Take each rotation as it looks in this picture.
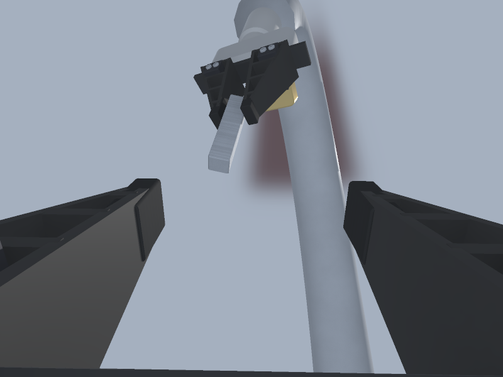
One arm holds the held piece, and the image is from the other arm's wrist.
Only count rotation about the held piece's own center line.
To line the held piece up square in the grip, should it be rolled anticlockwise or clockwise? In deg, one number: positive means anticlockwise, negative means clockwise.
+29

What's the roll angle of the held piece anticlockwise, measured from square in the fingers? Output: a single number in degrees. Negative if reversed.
-29
